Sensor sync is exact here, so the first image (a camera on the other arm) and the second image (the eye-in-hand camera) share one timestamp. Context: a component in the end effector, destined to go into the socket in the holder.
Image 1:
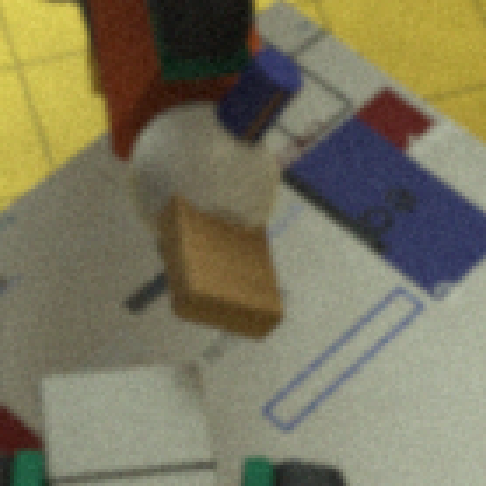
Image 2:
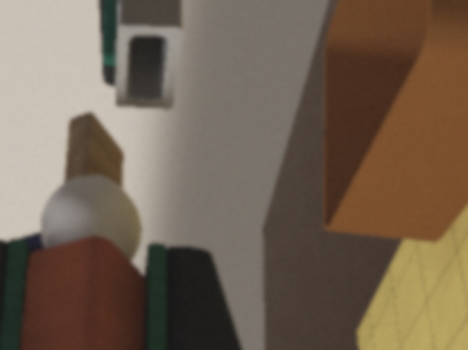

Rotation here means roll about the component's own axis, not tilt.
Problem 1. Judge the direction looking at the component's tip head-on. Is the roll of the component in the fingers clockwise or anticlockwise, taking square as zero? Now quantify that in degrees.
clockwise, 30°
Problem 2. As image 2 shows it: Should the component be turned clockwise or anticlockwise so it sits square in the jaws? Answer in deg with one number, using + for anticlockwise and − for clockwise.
-30
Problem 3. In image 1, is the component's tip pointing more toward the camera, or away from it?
toward
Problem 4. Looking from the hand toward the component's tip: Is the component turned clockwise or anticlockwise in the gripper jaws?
anticlockwise
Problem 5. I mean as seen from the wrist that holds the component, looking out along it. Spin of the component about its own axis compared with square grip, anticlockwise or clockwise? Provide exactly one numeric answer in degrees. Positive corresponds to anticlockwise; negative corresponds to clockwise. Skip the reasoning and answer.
30
